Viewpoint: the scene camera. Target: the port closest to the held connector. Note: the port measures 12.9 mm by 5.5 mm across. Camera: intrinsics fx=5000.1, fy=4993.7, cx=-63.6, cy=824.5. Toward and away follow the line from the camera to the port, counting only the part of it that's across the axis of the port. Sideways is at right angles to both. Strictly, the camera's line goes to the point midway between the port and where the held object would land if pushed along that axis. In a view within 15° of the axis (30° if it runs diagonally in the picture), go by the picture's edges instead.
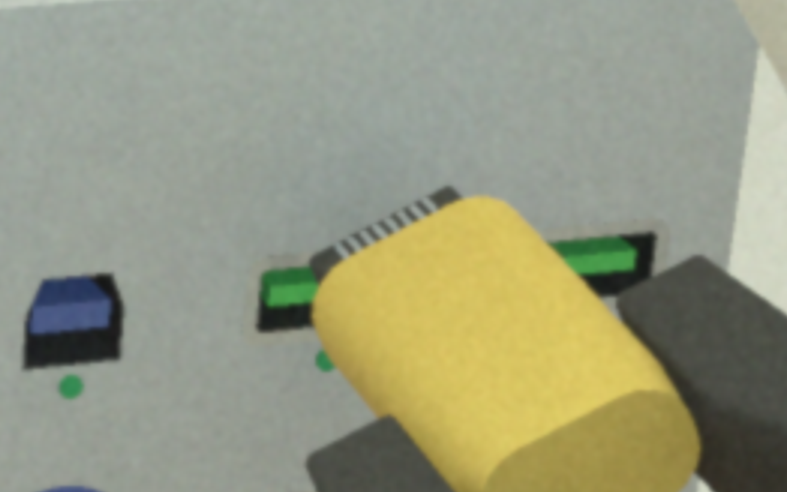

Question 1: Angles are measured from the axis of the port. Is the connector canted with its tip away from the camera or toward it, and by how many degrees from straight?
Tip away from the camera, 4°
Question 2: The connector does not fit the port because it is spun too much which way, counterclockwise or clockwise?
counterclockwise
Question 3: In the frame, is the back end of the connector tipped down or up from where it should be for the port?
down
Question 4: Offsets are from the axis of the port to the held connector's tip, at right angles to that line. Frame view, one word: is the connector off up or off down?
up
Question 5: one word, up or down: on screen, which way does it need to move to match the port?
down
